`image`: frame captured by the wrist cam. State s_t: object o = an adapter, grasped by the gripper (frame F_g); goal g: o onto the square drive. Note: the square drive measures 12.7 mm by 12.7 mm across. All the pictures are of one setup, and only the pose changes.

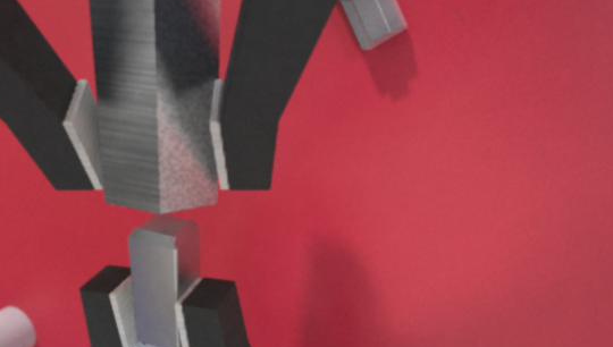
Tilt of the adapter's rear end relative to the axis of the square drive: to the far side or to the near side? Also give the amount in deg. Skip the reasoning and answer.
7° to the far side

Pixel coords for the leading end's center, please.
(163, 194)

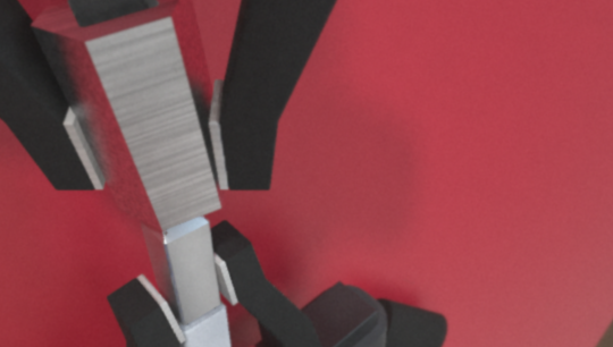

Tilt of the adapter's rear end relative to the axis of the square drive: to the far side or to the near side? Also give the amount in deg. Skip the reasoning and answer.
3° to the near side

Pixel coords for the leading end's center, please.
(176, 188)

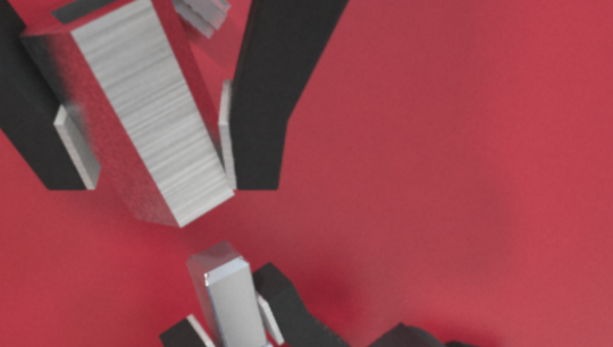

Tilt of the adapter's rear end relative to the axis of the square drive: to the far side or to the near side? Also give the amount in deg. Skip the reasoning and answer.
3° to the near side

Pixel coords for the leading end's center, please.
(187, 189)

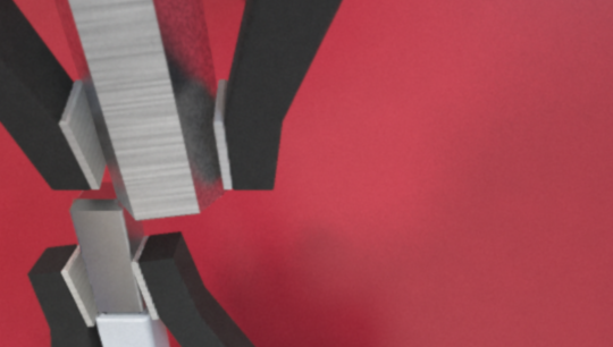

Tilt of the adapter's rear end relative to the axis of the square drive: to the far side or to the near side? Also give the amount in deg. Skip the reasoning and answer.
3° to the far side

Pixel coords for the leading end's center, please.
(175, 193)

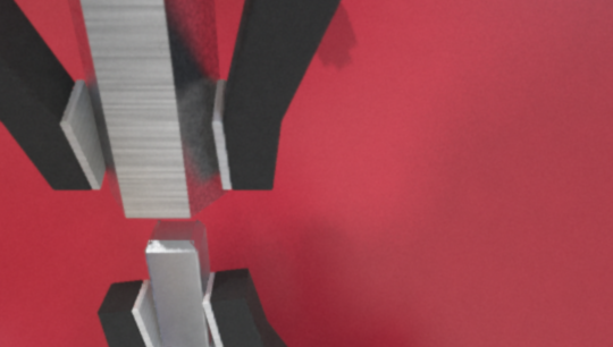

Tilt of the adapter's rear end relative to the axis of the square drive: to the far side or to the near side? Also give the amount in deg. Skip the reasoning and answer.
0°

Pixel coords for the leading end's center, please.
(169, 192)
